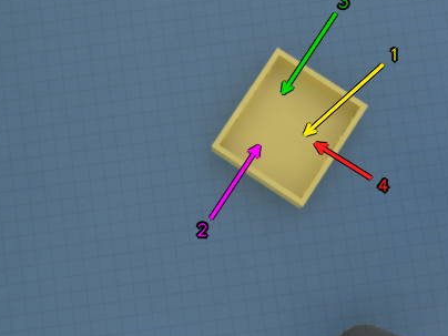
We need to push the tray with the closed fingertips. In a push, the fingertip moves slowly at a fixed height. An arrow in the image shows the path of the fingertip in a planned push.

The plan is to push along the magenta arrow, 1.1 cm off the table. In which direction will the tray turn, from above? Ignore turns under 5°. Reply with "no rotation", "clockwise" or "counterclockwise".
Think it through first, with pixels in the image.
The push goes from (211, 217) to (258, 146).
In the image, it goes mostly up.
The center of mass is at (288, 129).
The push's line passes left of the center of mass.
Pushing up, left of the center of mass, turns it clockwise.
Answer: clockwise
